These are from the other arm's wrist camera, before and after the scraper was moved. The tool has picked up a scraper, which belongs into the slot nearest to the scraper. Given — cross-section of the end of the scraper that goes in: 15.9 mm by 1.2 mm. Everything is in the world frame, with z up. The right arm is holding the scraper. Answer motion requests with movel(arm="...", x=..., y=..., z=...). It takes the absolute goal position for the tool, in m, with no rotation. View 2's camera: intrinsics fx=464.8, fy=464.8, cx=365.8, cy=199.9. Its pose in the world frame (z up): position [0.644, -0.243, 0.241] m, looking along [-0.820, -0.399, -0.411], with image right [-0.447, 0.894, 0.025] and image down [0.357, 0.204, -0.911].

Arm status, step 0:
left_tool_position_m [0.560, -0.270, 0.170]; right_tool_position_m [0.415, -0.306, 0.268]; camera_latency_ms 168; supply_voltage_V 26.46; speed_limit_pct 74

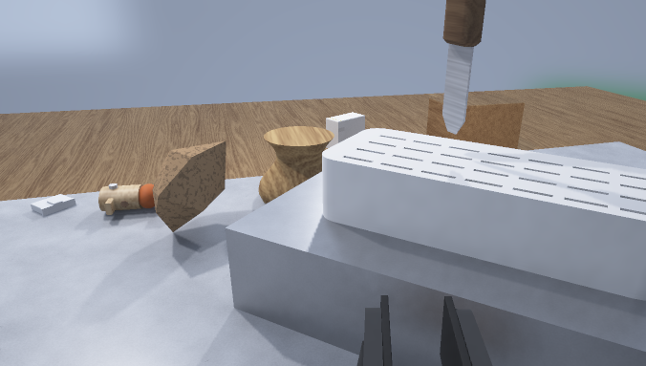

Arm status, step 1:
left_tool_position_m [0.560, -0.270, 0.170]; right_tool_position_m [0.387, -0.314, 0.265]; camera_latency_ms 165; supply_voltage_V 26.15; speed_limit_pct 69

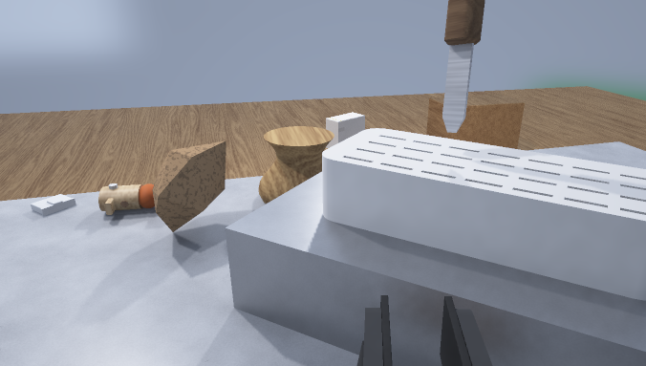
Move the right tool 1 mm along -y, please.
movel(arm="right", x=0.387, y=-0.315, z=0.265)
